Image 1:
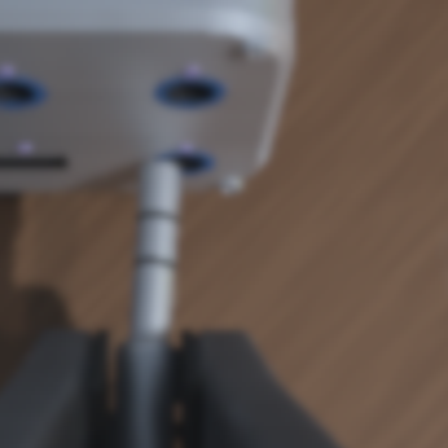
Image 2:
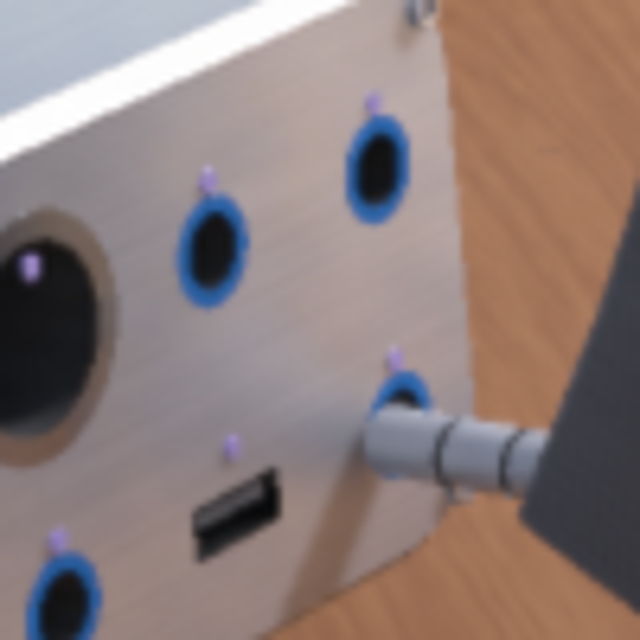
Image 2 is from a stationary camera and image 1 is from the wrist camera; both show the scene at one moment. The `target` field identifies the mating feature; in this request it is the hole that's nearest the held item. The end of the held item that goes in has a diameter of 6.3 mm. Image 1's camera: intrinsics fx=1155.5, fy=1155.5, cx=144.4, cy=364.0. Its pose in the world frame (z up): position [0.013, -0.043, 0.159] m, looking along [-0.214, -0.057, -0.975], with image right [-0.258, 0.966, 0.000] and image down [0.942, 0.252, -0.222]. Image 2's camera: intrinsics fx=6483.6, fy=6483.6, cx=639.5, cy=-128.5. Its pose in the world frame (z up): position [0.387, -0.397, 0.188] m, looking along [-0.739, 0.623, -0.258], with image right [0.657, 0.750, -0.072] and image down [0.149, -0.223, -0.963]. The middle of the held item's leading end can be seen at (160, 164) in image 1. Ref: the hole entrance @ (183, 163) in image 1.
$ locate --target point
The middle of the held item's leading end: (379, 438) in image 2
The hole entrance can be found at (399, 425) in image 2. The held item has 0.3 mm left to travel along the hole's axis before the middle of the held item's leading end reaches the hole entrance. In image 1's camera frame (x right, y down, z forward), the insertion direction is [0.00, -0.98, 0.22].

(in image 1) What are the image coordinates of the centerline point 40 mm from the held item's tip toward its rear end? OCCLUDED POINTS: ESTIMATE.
(144, 413)

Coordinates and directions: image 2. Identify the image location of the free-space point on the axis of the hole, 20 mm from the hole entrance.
(580, 455)

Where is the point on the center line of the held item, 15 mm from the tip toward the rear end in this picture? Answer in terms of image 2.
(507, 462)

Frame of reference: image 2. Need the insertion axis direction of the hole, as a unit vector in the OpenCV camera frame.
[-0.83, -0.09, 0.55]

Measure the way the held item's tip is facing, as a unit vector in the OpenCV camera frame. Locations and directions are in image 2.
[-0.79, -0.09, 0.61]

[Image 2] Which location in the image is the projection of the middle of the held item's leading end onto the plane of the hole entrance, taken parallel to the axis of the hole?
(376, 438)

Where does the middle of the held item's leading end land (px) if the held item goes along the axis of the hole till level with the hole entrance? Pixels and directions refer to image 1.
(160, 163)

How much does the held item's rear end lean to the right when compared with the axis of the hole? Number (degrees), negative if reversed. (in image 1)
-4

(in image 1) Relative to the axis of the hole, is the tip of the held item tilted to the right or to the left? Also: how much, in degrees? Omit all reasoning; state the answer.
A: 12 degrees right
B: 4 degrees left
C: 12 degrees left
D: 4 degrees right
D

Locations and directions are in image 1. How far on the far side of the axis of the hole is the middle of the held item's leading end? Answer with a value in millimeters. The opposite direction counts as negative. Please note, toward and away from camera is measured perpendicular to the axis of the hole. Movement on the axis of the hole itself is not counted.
-0.1

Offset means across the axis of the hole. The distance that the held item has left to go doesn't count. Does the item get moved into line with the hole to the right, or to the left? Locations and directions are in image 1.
right

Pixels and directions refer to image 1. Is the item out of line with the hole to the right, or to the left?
left

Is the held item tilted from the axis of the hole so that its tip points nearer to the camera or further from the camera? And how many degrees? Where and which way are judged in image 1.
further, 1 degree
